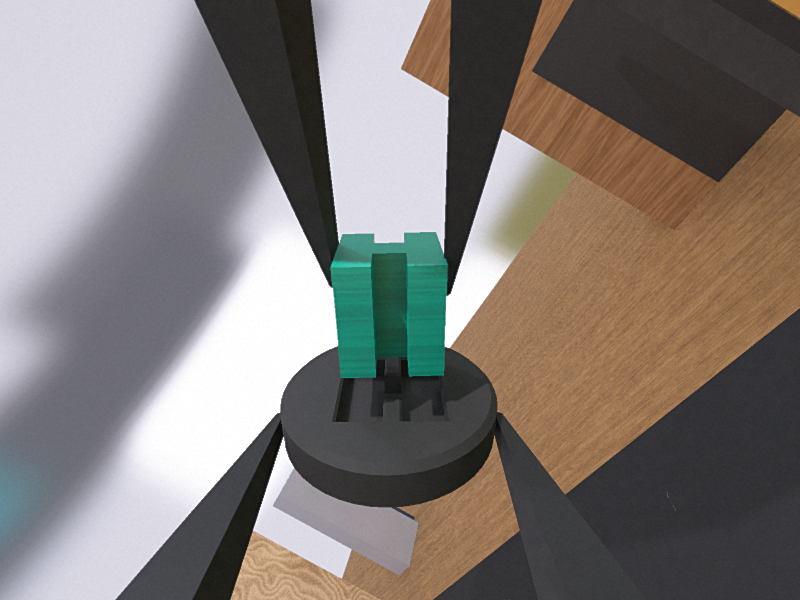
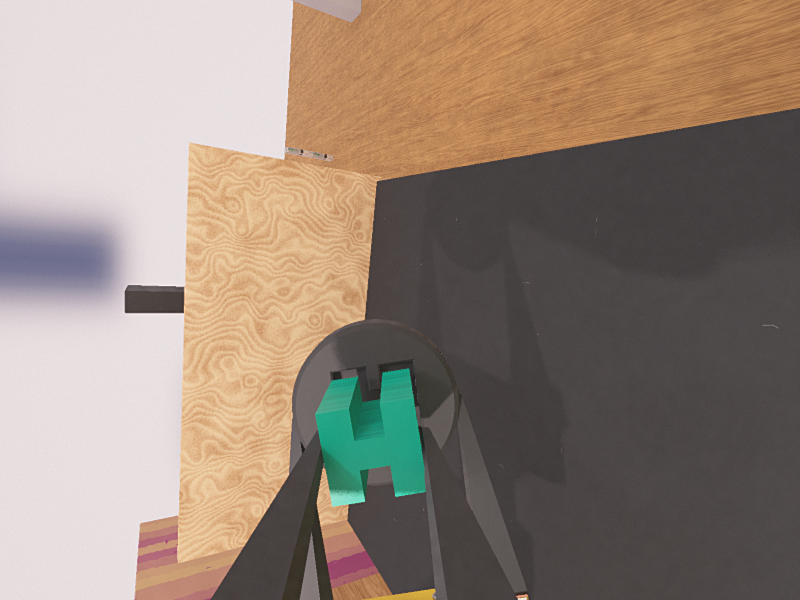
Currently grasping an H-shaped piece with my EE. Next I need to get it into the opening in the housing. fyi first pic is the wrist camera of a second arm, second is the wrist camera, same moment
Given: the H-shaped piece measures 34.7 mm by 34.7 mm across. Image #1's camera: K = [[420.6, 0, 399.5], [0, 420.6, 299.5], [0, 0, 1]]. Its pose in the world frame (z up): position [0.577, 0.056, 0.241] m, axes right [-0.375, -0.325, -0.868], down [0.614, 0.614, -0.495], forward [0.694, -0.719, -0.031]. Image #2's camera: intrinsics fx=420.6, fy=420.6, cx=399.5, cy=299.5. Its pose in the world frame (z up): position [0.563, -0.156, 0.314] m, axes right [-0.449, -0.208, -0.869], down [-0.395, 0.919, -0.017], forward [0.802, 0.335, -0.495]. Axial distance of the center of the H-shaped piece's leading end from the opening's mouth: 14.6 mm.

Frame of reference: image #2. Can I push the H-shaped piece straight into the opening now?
Not yet. Shift the H-shaped piece 2.4 mm farther from the camera. Then slide it straight in.
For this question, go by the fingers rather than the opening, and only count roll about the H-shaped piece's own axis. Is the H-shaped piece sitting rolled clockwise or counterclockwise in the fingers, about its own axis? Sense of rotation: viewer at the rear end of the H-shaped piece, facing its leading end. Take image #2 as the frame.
Counterclockwise
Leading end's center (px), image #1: (392, 349)
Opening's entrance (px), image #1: (392, 385)
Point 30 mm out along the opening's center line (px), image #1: (392, 315)
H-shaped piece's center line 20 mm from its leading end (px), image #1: (390, 300)
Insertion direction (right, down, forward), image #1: [0.00, 0.91, 0.41]
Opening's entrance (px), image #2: (378, 406)
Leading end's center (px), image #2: (376, 411)
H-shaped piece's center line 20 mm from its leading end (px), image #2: (374, 430)
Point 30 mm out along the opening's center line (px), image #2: (377, 430)
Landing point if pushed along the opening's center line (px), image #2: (377, 401)
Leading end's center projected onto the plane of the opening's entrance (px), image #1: (392, 381)
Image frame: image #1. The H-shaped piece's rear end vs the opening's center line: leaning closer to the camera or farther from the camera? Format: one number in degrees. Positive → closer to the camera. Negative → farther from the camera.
1
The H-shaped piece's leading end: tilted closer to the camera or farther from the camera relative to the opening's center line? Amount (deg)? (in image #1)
1° farther
